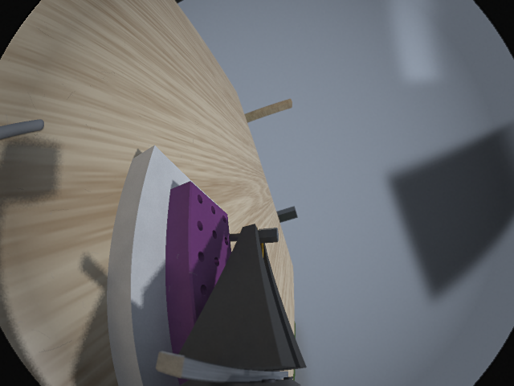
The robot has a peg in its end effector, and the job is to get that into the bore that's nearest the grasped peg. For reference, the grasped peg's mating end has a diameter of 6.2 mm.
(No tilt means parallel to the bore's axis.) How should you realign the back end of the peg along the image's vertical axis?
Tilt it up
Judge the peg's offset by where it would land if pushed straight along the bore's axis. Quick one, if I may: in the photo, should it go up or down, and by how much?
Down, 1.9 mm
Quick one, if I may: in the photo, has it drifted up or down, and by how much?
Up, 1.9 mm
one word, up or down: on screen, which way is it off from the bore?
up
